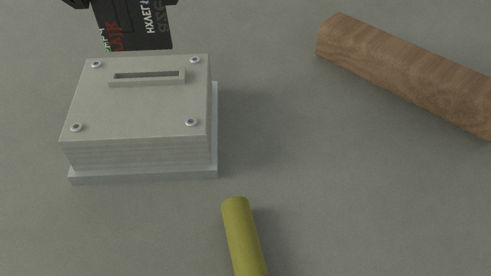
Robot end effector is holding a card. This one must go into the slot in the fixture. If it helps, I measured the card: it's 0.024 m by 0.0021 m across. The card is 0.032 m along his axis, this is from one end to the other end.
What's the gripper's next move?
It's lined up and straight, so push it straight in.
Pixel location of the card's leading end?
[140, 49]
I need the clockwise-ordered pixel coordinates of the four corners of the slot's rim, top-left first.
[115, 73], [179, 70], [178, 75], [114, 78]
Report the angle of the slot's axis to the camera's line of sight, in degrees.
52
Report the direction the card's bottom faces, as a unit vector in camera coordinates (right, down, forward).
[0.02, 0.66, 0.75]
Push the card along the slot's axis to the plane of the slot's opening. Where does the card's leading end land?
[146, 73]
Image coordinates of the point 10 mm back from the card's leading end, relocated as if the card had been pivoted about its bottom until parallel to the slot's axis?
[134, 25]
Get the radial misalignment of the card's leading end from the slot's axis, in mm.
0.3
